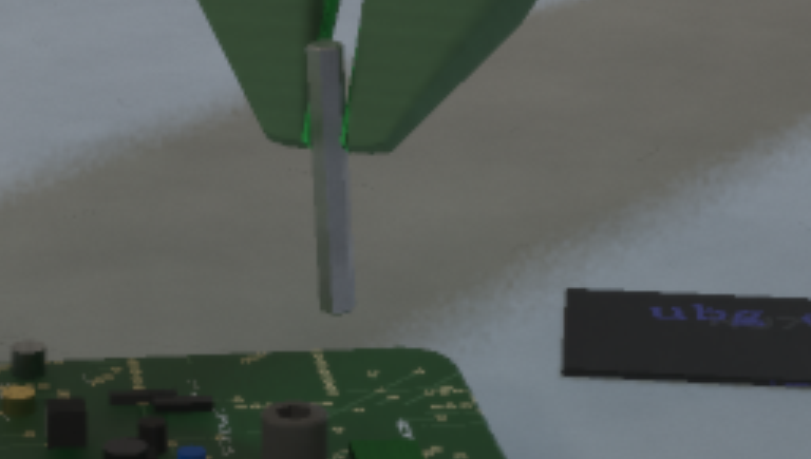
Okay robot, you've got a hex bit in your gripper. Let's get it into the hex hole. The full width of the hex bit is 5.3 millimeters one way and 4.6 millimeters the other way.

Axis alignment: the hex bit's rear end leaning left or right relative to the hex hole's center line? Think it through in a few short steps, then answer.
Leading end at [337, 309]
30 mm back along its center line: [327, 106]
If it were straight, that would be at [338, 105]
The difference has a component of 10.7 px left
At about 7.2 px/mm, that's 10.7 / 7.2 = 1.5 mm
Its rear end leans asin(1.5 / 30) = 3° that way, so its leading end points right
Final answer: left
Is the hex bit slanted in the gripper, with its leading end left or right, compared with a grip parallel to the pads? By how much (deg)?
right, 3°
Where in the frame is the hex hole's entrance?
[294, 412]
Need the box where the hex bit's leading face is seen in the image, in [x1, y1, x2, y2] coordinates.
[320, 303, 355, 315]
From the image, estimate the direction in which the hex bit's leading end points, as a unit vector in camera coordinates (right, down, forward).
[0.07, 0.97, 0.22]
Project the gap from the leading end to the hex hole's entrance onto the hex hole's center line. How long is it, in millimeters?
15.3 mm
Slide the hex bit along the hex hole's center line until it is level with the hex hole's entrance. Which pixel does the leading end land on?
[337, 410]
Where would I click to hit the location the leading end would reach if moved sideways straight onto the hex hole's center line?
[294, 310]
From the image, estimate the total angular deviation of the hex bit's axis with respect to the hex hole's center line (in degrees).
3°
